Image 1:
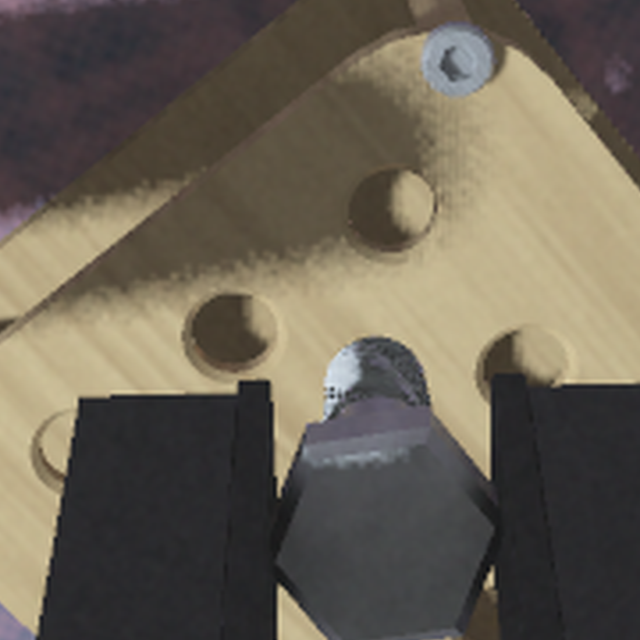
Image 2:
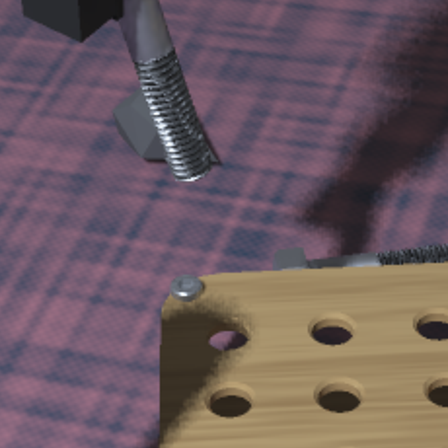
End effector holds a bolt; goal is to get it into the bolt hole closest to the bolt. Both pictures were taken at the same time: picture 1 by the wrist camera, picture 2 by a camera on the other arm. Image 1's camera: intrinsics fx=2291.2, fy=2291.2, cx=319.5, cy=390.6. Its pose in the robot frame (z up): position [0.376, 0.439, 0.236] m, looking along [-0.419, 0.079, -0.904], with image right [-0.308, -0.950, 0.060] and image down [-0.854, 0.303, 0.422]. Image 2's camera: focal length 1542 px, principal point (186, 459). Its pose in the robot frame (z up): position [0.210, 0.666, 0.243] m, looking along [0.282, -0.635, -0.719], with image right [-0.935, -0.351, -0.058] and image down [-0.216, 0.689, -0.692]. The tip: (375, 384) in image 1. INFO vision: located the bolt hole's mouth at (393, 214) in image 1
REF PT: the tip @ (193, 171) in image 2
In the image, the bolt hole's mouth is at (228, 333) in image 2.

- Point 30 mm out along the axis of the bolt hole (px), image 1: (425, 342)
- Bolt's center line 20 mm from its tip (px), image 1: (378, 438)
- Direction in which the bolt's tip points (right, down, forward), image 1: [0.01, -0.19, 0.98]
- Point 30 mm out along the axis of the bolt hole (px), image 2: (222, 215)
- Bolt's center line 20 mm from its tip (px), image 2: (160, 75)
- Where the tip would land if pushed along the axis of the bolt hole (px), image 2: (204, 343)
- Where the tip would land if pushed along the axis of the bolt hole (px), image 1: (338, 195)
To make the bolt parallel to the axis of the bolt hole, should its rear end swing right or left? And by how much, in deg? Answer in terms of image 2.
14° right
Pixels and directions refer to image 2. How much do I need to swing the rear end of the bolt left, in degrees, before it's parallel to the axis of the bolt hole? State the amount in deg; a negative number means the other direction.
-14
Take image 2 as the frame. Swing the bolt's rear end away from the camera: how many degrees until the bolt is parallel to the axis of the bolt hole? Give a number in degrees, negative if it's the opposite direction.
-6
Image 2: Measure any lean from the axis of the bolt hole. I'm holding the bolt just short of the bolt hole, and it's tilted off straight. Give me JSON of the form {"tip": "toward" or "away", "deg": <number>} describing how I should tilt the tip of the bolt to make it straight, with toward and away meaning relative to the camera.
{"tip": "away", "deg": 6}
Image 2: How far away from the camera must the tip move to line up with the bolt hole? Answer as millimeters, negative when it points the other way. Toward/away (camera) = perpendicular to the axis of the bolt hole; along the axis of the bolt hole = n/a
3
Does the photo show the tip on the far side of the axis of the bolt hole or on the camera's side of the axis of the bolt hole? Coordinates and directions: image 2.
Camera's side
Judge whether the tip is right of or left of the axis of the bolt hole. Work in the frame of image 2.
Left
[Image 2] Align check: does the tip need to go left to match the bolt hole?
No
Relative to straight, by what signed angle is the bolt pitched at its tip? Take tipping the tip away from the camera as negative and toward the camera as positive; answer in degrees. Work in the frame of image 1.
-15°
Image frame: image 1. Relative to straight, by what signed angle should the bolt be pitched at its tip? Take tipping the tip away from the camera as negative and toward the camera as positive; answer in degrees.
+15°
